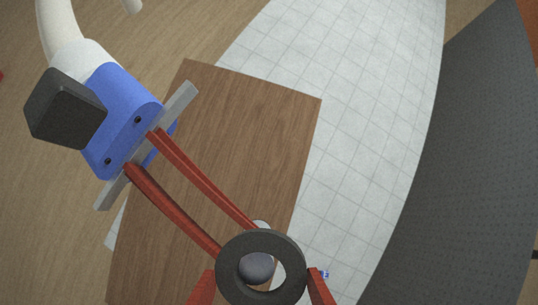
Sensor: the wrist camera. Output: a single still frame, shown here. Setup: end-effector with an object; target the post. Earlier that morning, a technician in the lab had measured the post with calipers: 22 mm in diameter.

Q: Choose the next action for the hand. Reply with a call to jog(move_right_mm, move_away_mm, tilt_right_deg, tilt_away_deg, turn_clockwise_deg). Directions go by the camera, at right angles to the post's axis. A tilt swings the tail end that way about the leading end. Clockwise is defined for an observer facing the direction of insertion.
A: jog(-4.6, 0.4, 8, 1, 0)

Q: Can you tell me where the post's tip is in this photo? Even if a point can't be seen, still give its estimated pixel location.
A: x=253, y=267

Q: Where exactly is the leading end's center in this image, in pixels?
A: x=262, y=269

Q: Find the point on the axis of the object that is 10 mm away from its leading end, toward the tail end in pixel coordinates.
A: x=259, y=276

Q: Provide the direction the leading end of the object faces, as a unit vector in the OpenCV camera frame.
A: [0.12, 0.13, 0.98]

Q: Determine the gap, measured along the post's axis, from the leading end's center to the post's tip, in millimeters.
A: 3.7 mm

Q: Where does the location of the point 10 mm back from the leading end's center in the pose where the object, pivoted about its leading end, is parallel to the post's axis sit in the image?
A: x=262, y=277

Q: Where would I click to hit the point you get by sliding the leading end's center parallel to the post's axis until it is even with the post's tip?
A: x=262, y=267

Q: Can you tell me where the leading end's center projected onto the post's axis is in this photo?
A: x=253, y=269
